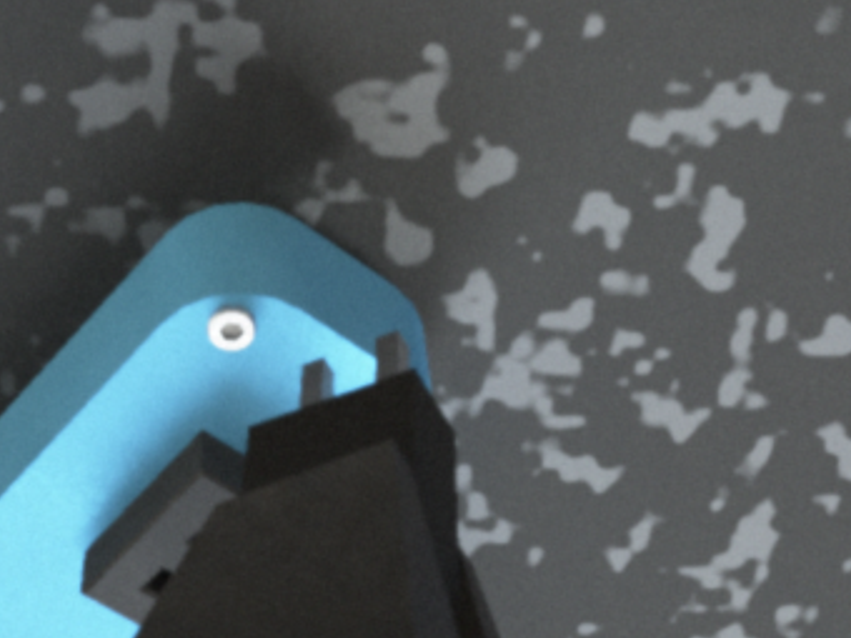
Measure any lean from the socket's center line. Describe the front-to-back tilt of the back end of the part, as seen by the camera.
Leaning away from the camera
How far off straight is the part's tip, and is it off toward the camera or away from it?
6°, toward the camera
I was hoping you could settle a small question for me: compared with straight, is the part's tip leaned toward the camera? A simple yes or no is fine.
Yes
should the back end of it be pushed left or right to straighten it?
right
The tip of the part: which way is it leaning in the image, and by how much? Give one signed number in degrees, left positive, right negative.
-4°
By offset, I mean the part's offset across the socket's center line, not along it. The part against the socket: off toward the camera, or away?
toward the camera
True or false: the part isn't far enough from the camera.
True
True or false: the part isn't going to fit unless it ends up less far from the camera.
False
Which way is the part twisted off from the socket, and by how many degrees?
Clockwise, 24°
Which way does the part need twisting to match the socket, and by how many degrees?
Counterclockwise, 24°
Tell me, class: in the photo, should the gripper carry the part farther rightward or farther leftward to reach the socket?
It should carry it farther leftward.
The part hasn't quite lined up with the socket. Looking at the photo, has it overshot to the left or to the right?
It has overshot to the right.
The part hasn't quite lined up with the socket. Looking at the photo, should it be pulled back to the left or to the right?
It should be pulled back to the left.
